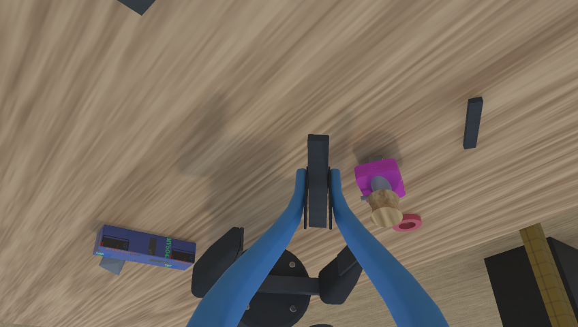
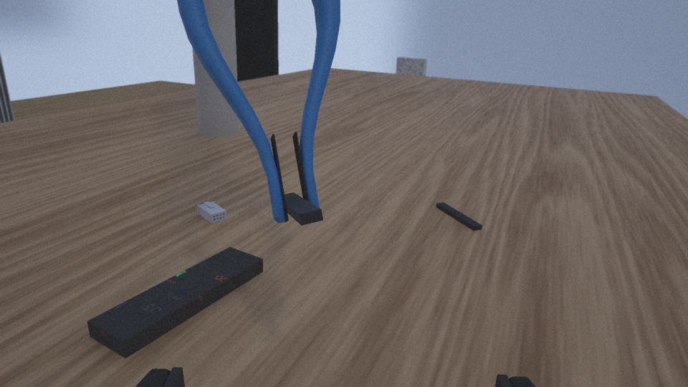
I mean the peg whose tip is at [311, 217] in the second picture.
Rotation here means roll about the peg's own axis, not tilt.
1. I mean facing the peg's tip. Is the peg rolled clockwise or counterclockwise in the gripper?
Counterclockwise
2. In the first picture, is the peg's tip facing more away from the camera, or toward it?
Away
